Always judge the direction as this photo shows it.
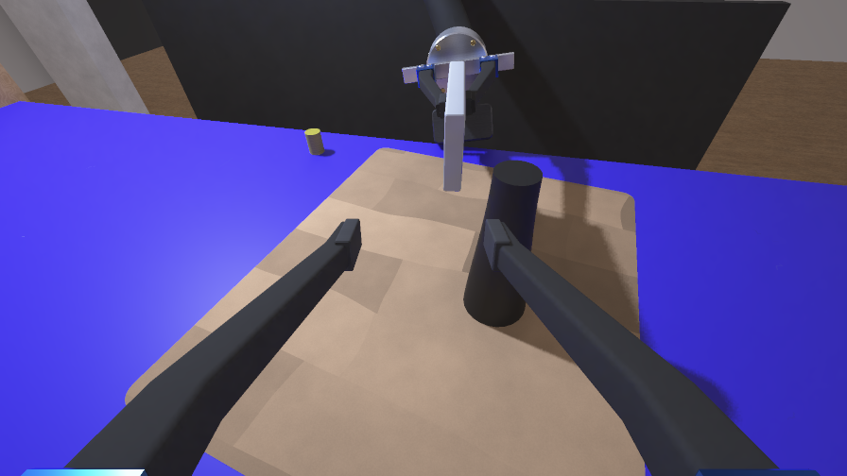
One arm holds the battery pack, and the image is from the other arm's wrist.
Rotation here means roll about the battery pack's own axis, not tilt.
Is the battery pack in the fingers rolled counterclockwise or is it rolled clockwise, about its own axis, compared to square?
Clockwise
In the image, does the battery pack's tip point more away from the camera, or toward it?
Toward
